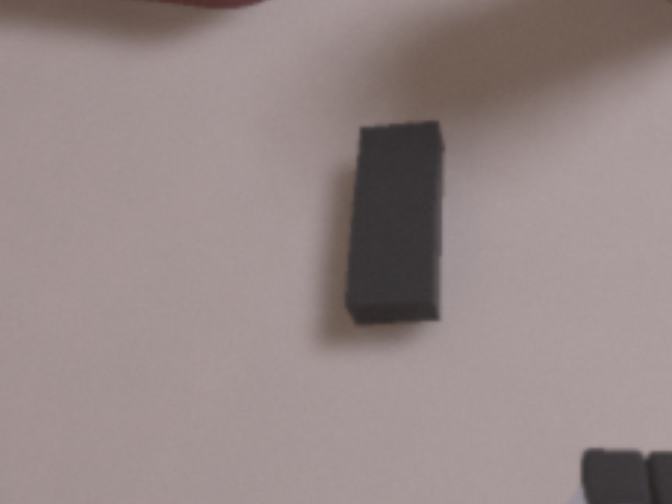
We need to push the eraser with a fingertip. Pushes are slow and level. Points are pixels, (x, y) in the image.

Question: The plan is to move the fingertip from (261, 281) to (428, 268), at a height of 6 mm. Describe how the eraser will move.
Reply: It slides, and turns counterclockwise by about 45° (seen from above).
